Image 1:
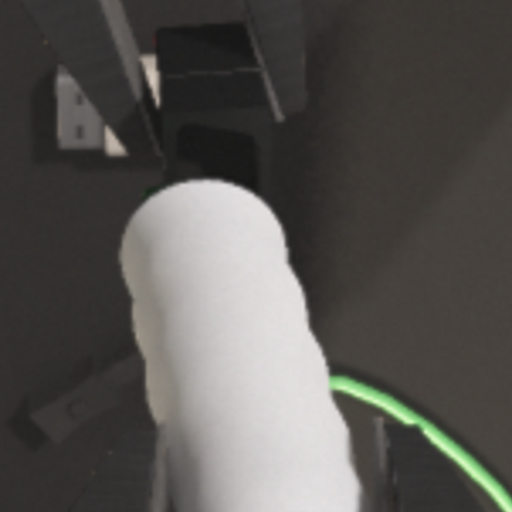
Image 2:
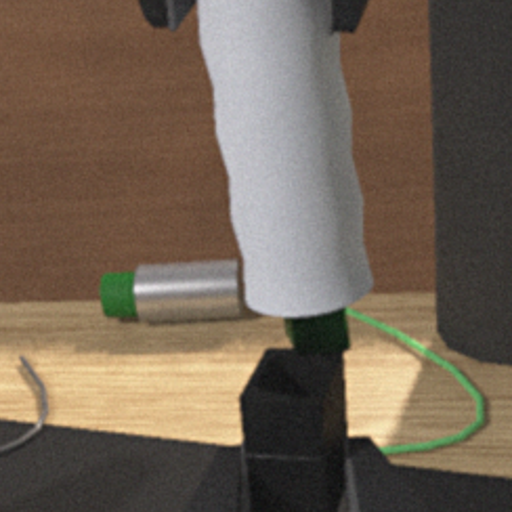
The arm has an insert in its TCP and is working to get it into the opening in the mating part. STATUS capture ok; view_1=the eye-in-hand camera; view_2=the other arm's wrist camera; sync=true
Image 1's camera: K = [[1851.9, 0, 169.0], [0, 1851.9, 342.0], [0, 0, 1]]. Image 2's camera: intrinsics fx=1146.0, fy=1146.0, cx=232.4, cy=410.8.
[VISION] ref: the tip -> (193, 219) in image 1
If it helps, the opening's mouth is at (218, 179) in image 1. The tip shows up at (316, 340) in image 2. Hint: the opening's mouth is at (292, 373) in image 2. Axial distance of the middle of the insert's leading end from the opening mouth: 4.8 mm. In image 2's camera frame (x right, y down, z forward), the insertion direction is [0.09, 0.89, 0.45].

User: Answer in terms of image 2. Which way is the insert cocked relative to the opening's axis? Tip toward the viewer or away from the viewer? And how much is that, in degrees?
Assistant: toward, 1°
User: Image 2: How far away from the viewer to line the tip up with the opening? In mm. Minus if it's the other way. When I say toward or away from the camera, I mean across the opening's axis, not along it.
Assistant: -2
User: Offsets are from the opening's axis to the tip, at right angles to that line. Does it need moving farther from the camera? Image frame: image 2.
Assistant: No.
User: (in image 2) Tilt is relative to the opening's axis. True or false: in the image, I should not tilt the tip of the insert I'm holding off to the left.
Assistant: False
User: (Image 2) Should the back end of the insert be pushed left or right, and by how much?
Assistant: Right, 5°
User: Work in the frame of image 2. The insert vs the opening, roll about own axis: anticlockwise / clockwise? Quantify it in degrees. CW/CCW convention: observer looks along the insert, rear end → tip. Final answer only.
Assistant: anticlockwise, 23°
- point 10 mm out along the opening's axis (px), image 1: (224, 221)
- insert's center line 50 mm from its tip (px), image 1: (260, 471)
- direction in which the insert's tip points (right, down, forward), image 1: [-0.13, -0.58, 0.80]
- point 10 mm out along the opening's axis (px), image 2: (288, 316)
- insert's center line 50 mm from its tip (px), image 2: (267, 17)
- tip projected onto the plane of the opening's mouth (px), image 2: (318, 366)
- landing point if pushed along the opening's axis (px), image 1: (191, 199)
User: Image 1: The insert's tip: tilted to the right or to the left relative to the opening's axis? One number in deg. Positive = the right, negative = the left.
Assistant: -5
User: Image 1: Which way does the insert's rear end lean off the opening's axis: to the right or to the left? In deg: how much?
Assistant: right, 5°
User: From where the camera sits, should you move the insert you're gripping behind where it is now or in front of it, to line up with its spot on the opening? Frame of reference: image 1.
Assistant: In front
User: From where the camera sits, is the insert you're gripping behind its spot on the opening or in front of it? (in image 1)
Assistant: Behind
